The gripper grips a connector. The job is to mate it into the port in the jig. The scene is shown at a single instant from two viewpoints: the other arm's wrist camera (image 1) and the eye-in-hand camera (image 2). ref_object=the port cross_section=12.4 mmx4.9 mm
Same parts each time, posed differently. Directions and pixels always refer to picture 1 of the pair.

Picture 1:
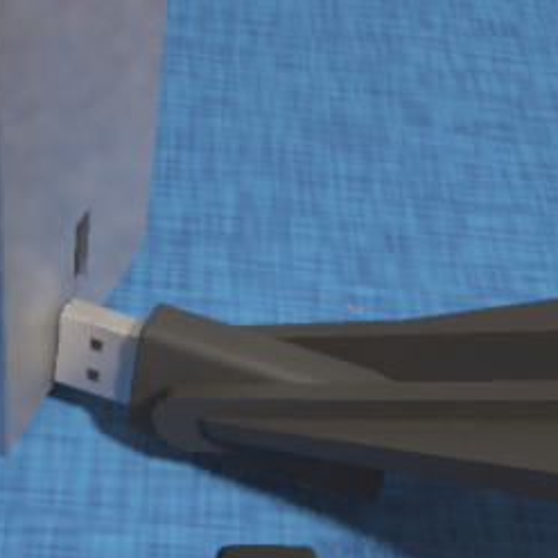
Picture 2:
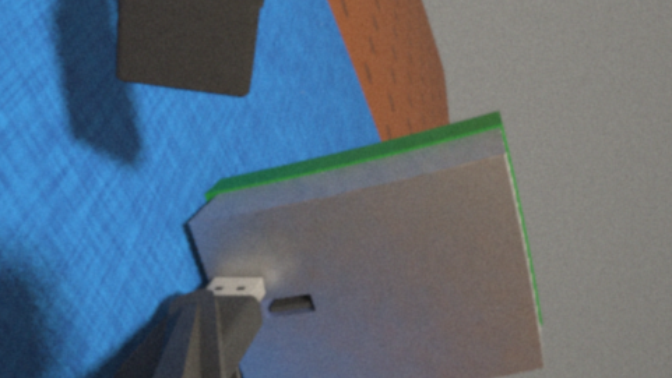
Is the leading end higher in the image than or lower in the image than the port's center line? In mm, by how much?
12.3 mm lower
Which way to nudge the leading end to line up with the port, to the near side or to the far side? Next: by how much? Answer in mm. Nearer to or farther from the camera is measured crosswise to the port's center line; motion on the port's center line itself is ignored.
1.1 mm to the near side
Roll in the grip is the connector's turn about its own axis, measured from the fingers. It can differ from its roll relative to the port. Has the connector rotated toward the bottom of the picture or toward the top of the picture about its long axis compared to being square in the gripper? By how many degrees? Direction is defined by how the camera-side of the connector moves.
7 deg up
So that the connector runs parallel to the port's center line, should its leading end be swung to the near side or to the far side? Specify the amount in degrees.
0 deg

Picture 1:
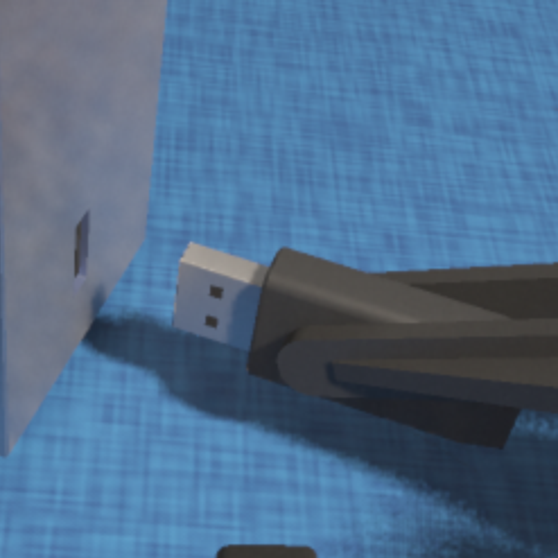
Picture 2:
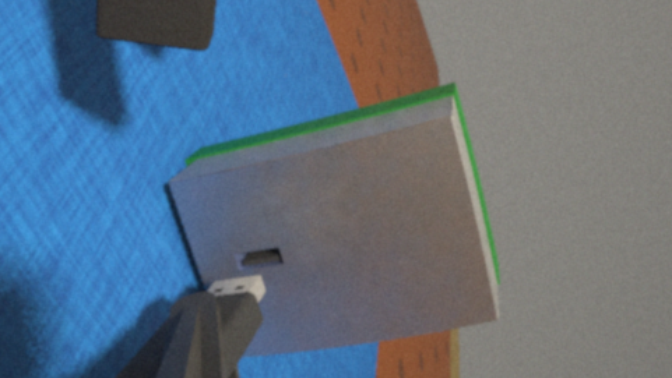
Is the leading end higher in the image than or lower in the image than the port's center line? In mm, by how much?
0.0 mm
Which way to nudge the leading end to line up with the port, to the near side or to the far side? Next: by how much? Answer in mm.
0.0 mm
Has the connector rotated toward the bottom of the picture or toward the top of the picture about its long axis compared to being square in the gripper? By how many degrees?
0 deg
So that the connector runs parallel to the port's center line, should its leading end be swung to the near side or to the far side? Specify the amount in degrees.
0 deg

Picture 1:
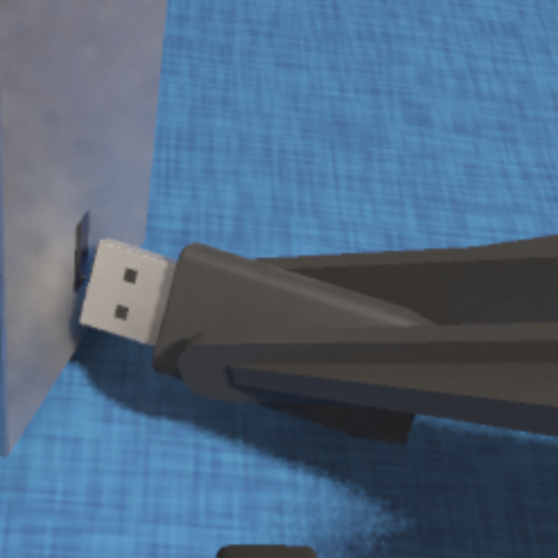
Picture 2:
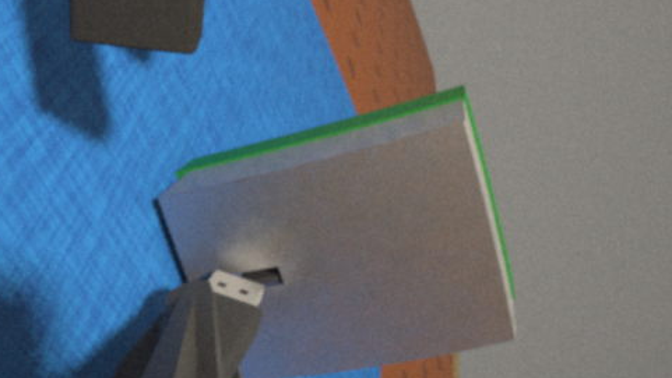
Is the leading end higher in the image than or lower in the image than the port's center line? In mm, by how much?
3.1 mm lower
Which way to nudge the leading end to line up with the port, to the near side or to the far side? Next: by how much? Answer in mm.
2.4 mm to the near side
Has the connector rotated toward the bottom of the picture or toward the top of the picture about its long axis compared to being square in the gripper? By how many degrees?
29 deg up
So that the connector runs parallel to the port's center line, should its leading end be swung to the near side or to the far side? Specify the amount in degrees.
0 deg

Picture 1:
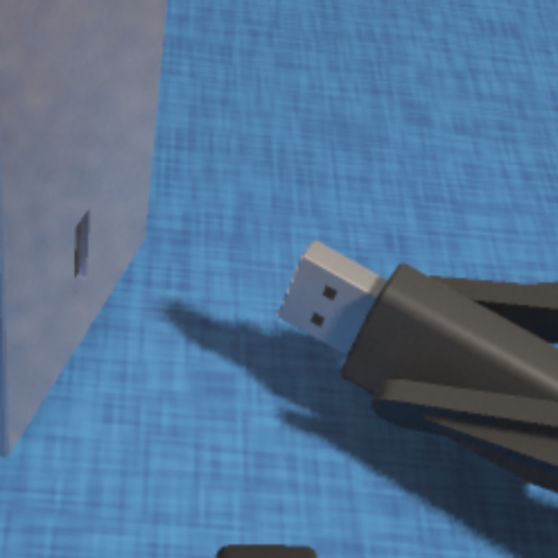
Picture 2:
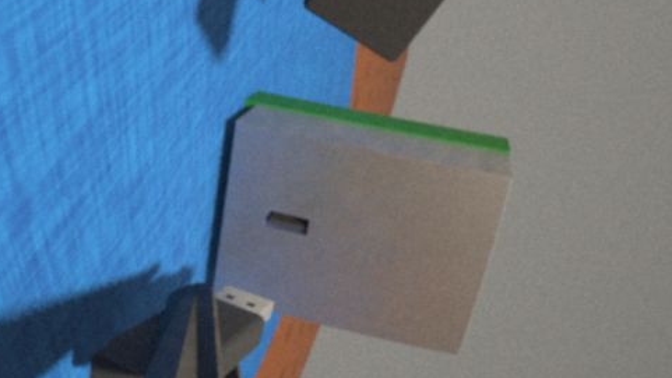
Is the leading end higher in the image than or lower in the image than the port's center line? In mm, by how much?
5.6 mm higher
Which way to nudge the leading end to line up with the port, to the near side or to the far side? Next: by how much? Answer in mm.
6.4 mm to the near side
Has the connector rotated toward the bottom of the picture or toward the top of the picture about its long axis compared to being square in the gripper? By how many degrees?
26 deg up

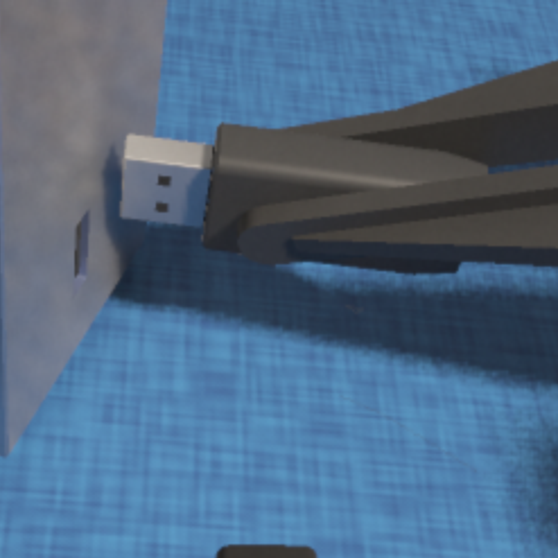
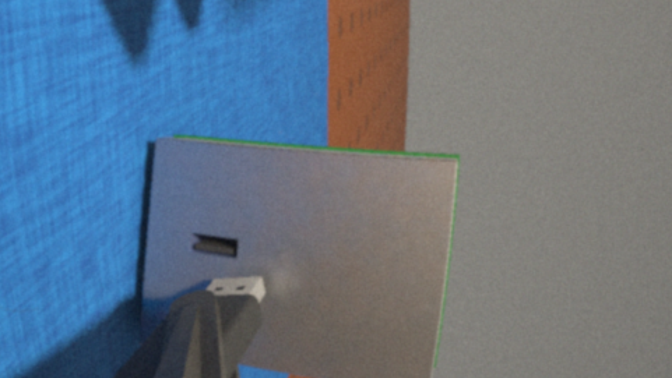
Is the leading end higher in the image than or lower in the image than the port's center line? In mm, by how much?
11.6 mm higher
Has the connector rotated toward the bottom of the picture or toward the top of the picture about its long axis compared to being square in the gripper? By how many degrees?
5 deg up
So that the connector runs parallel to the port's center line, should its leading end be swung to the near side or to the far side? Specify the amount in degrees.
13 deg to the far side

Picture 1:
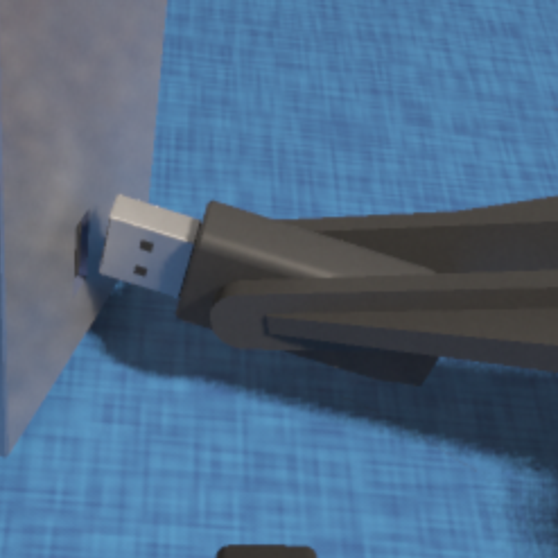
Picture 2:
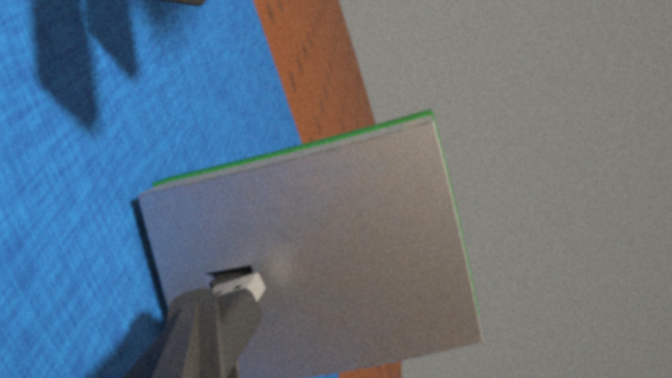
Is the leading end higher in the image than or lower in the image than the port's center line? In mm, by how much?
3.6 mm higher
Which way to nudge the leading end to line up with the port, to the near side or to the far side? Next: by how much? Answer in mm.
0.7 mm to the far side
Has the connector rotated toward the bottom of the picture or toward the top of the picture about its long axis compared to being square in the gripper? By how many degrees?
10 deg down
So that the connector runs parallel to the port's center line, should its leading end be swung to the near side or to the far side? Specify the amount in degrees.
11 deg to the far side
